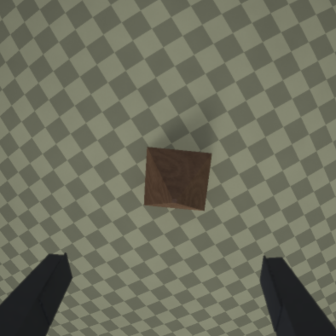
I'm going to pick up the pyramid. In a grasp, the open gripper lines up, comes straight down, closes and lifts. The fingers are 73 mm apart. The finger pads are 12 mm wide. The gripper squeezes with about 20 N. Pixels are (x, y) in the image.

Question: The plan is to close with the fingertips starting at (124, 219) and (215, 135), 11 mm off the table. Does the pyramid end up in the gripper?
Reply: No
